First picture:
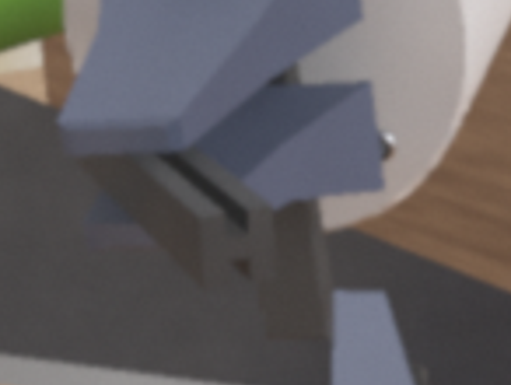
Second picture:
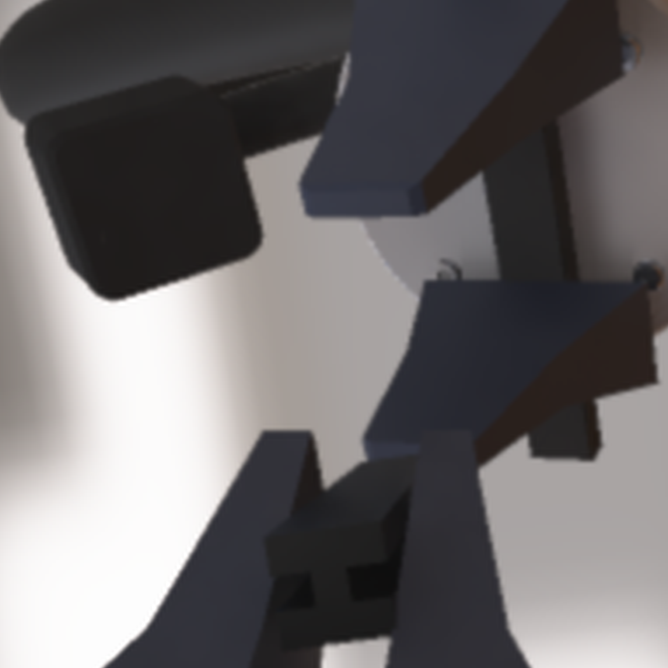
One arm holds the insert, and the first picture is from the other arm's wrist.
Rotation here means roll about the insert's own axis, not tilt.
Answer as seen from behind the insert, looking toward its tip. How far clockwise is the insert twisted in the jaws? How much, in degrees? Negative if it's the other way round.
-8
